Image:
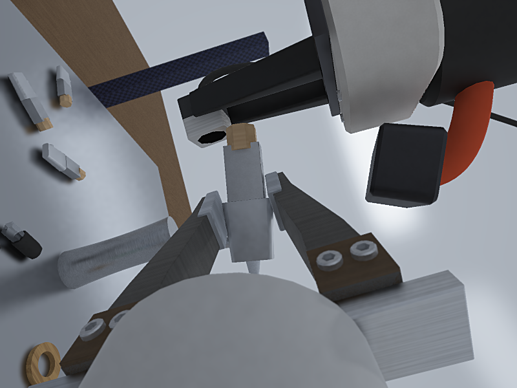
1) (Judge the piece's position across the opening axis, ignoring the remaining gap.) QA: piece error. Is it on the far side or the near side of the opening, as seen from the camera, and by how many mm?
Near side, 9 mm

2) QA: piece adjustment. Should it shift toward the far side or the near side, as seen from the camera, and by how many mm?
Far side, 9 mm

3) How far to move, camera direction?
9 mm away from the camera.

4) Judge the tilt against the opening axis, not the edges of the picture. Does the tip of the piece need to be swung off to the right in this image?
No.

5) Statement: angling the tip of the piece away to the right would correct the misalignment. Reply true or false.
false

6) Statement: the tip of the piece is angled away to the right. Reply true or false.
true

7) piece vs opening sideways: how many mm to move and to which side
17 mm, left
